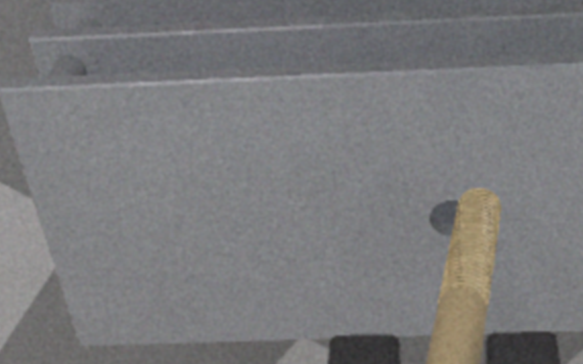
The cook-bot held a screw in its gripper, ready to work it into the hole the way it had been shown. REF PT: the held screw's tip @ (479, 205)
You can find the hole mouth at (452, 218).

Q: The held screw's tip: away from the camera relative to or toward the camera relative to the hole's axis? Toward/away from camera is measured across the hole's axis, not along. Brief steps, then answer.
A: Leading end at (479, 205), hole at (452, 218)
Gap along the axis ≈ 15.1 mm
Pushed straight in, it lands at (475, 144)
Its miss has a component of 72.9 px toward the camera
Scale that way ≈ 5.4 px/mm
Offset = 72.9 / 5.4 = 13.5 mm
Answer: Toward

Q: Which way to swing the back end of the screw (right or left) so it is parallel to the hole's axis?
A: Right

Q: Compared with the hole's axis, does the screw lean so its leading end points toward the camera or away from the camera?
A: Away
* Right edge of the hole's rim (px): (475, 217)
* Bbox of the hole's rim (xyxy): [429, 200, 475, 236]
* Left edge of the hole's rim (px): (429, 219)
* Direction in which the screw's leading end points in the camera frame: [0.15, -0.51, 0.85]
